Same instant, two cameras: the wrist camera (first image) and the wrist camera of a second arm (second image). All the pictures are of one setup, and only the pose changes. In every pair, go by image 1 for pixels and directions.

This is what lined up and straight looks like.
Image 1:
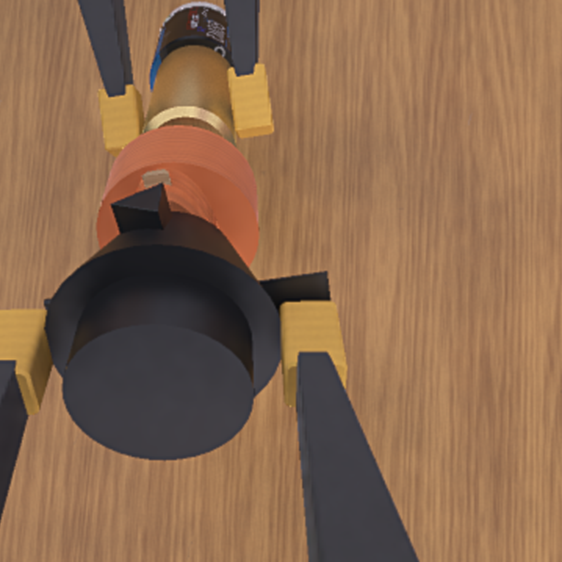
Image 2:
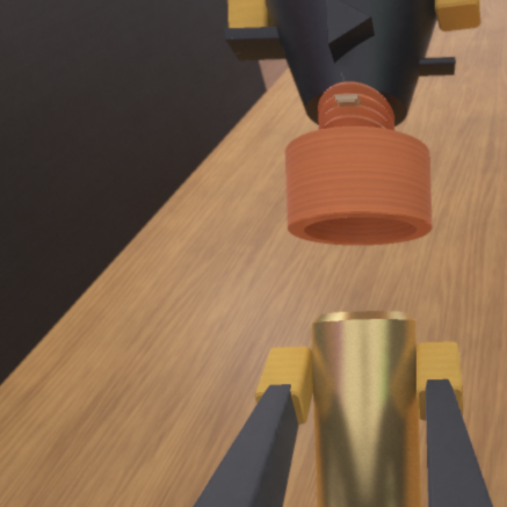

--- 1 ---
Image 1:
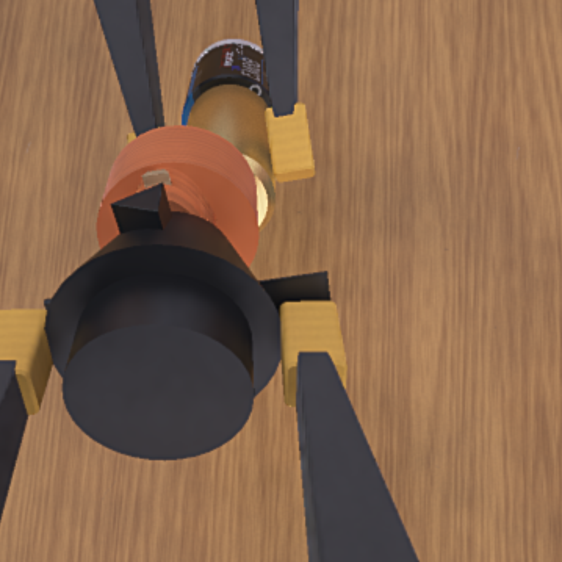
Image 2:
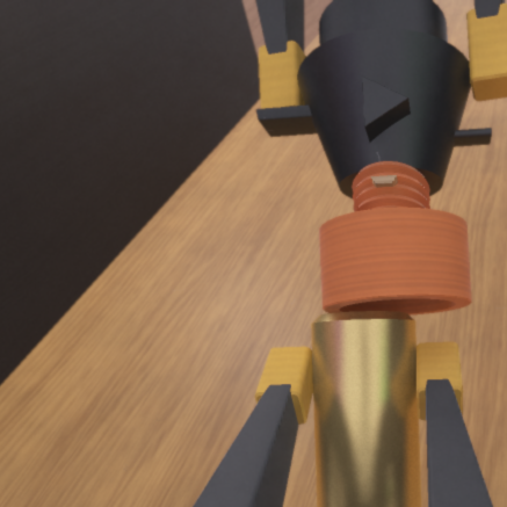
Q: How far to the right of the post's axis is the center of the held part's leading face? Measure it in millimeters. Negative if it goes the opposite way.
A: -9

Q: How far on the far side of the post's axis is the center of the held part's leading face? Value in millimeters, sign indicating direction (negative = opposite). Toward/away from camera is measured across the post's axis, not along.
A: -1

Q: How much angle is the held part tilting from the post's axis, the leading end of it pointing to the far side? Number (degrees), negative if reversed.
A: -2

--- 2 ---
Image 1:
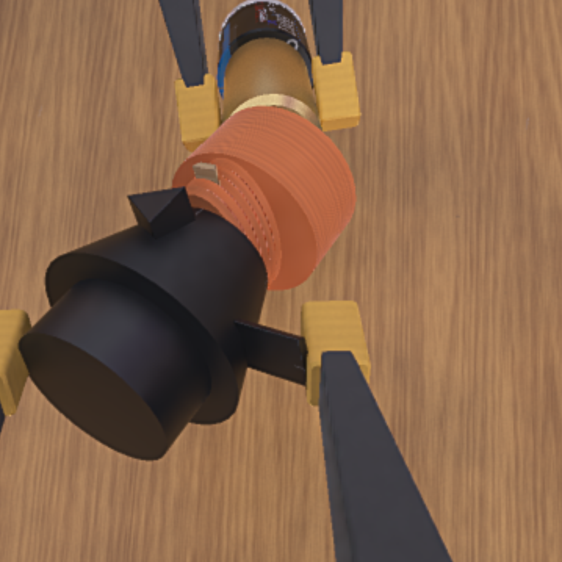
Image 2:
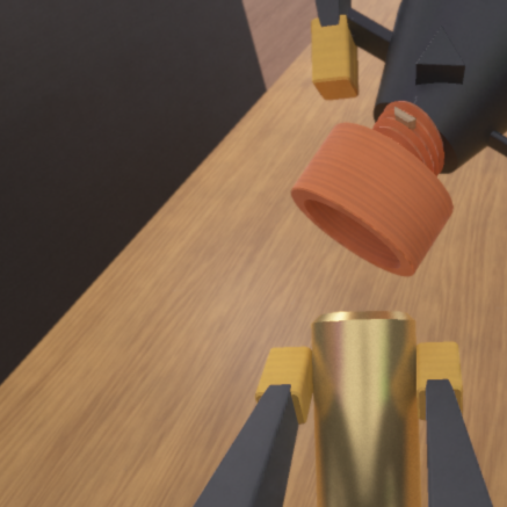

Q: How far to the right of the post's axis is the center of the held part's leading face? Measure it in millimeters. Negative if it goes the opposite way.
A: 2

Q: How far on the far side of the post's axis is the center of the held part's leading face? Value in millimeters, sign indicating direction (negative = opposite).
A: -1

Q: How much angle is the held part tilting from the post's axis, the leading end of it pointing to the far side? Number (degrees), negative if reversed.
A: -10
